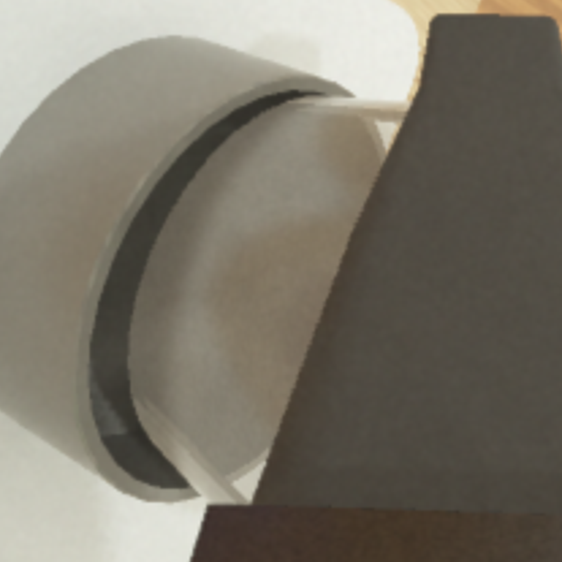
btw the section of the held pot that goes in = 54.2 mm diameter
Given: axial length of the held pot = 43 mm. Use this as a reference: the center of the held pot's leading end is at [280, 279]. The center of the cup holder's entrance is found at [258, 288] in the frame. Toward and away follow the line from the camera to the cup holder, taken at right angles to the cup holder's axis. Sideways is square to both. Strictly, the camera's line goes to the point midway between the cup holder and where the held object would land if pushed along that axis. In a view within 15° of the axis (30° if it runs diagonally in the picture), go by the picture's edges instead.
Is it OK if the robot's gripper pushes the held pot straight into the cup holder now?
No. Move the held pot 2.3 mm toward the bottom of the picture and 2.4 mm toward the viewer. Then push it straight in.
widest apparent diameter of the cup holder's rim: 429 px
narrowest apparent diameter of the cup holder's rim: 249 px
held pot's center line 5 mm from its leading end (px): [307, 291]
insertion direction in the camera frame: [-0.82, -0.24, 0.52]
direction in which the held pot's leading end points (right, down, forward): [-0.82, -0.24, 0.52]
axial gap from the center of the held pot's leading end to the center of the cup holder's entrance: 1.0 mm
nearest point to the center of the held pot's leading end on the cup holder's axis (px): [264, 290]
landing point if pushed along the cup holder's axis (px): [275, 277]
